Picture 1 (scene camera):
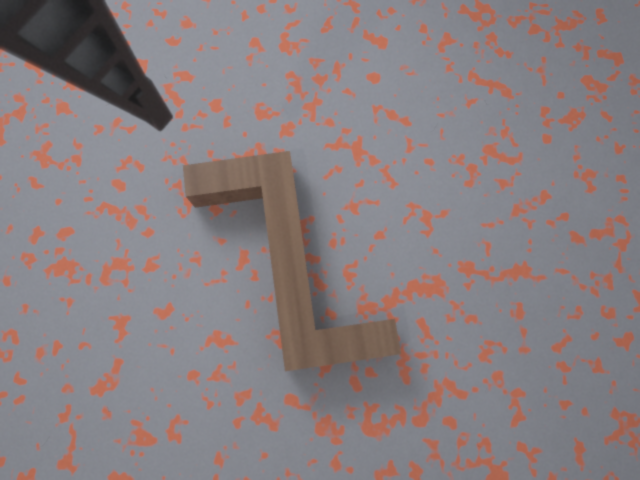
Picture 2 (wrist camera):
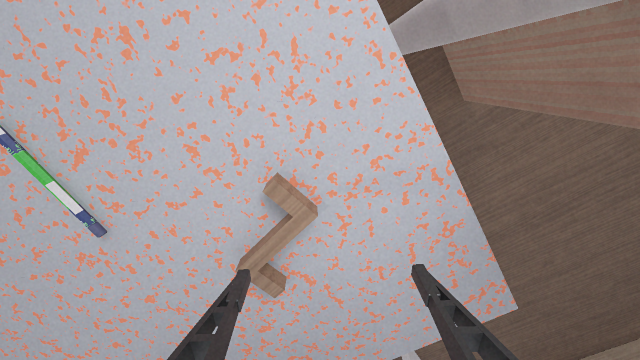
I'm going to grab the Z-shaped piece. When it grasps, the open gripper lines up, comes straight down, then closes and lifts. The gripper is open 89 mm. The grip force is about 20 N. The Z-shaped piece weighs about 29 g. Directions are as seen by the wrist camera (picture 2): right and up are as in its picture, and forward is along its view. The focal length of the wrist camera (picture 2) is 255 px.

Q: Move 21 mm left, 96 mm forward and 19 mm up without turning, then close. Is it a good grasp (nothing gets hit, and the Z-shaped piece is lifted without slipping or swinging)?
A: Yes.
